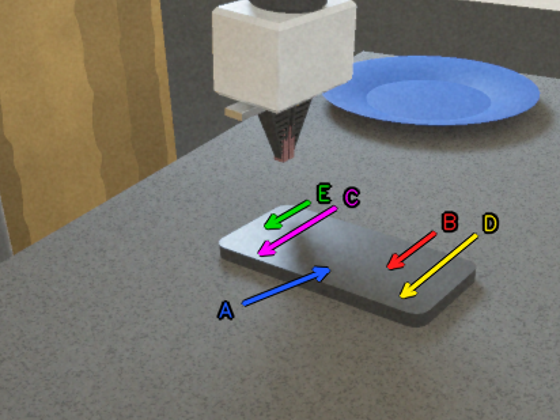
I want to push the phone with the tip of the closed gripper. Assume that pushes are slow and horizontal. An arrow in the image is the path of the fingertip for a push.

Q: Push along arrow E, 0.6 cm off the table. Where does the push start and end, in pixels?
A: From [308, 202] to [267, 226]

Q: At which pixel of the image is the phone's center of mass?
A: [345, 259]

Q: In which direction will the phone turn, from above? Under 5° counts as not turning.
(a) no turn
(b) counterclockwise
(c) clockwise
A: b
